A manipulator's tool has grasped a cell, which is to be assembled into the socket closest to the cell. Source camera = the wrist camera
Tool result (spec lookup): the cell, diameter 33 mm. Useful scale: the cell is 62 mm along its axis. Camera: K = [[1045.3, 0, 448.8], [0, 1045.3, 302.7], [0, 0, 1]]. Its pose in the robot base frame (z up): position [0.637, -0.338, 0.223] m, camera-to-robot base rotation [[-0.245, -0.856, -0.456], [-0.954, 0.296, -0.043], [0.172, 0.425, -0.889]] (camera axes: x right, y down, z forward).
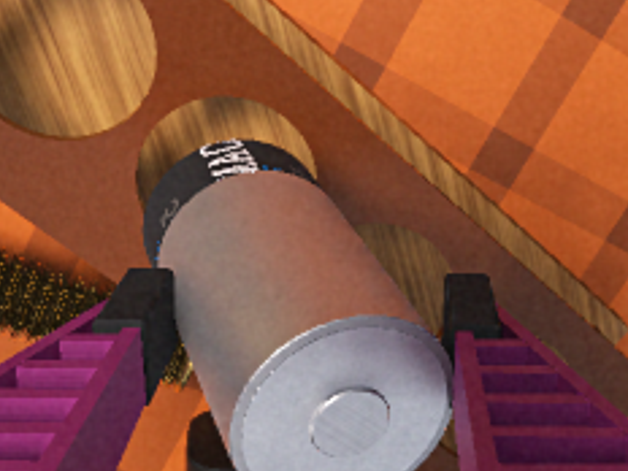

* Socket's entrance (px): (227, 183)
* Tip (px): (234, 223)
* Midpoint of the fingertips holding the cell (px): (310, 309)
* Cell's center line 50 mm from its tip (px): (322, 375)
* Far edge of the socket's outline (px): (224, 265)
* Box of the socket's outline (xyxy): [135, 96, 316, 265]
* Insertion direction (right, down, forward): [-0.17, -0.42, 0.89]
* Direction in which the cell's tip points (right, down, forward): [-0.41, -0.50, 0.76]
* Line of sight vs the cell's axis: 30°
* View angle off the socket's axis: 19°
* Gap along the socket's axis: 18.2 mm
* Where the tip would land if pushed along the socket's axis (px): (235, 190)
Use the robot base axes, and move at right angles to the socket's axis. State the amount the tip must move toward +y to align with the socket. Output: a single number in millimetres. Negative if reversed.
1.0
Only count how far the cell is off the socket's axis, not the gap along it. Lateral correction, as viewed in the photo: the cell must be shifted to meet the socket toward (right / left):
Left
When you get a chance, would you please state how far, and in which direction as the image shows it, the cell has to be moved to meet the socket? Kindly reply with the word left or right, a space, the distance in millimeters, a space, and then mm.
left 1.6 mm
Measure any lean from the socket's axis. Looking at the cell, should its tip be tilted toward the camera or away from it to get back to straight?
away
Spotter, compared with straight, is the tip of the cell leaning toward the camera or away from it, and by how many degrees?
Toward the camera, 5°
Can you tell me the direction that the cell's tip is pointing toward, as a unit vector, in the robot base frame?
[0.18, 0.21, -0.96]
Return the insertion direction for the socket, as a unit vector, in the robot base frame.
[0.00, 0.00, -1.00]
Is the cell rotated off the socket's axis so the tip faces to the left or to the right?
Left
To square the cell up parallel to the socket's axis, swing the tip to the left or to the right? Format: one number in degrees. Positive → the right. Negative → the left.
15
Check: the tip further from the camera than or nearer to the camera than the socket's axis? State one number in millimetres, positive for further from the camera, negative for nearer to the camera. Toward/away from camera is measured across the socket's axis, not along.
1.3
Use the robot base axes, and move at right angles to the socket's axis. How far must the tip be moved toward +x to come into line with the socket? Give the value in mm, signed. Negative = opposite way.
1.8
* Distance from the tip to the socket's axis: 2.1 mm
